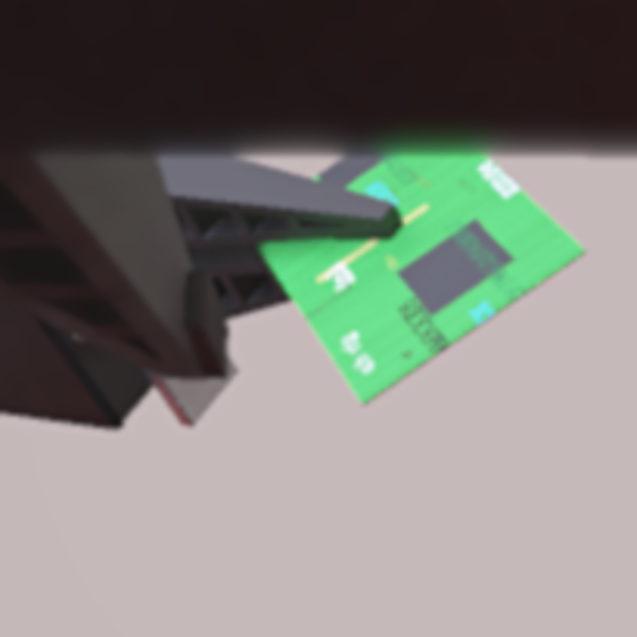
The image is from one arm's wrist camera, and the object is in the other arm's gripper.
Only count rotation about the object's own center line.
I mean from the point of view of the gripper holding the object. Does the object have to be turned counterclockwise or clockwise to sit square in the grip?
Counterclockwise
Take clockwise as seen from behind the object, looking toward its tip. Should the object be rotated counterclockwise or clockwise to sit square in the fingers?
Counterclockwise
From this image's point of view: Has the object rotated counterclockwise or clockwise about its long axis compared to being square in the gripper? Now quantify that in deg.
Counterclockwise, 4°
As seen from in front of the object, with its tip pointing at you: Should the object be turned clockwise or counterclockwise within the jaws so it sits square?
Clockwise
